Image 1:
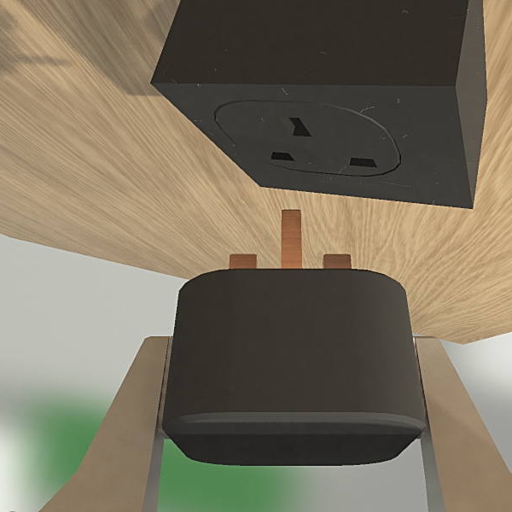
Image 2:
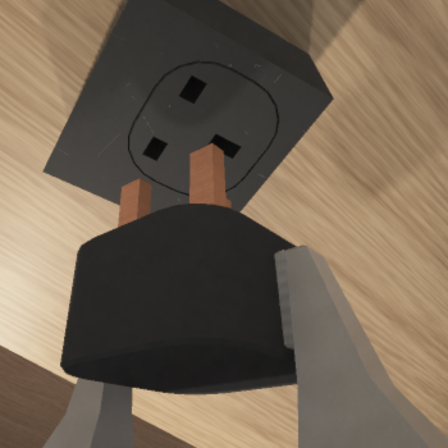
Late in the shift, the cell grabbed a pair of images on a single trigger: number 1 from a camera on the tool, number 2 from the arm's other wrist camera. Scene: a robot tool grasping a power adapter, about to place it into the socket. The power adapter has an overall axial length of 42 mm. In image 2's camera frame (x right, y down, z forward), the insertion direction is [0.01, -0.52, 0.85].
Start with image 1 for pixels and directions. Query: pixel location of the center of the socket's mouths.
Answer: [306, 142]

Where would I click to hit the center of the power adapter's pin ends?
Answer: [290, 236]

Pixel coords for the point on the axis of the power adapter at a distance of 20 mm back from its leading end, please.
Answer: [291, 323]

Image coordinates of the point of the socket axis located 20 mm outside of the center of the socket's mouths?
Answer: [286, 222]

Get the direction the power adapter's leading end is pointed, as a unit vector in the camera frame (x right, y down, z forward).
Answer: [0.00, -0.81, 0.59]

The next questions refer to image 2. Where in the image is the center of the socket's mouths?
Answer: [202, 135]

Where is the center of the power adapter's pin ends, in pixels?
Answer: [196, 184]

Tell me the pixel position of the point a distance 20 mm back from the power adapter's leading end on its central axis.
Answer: [196, 262]

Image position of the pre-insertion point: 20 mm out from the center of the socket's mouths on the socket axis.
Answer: [202, 176]

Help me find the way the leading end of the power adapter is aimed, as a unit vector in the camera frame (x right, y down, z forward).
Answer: [0.00, -0.81, 0.59]

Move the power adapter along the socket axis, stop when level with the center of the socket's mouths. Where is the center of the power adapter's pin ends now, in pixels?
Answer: [196, 136]

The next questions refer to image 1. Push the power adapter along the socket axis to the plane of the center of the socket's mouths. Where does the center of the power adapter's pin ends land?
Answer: [312, 144]

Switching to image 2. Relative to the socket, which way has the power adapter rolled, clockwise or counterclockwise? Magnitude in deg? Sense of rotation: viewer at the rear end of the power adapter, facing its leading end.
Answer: Clockwise, 20°

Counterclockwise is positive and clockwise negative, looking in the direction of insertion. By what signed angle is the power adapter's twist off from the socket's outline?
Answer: -20°

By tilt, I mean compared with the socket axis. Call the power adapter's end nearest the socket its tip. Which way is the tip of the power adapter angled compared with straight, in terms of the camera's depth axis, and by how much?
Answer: Toward the camera, 22°

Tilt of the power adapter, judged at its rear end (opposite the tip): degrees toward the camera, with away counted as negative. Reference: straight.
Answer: -22°

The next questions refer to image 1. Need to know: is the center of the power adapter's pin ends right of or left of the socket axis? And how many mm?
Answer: Right, 2 mm

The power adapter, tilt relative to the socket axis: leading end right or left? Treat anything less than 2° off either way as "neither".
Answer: Left

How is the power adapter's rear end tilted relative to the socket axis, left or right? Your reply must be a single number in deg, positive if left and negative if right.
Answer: -12
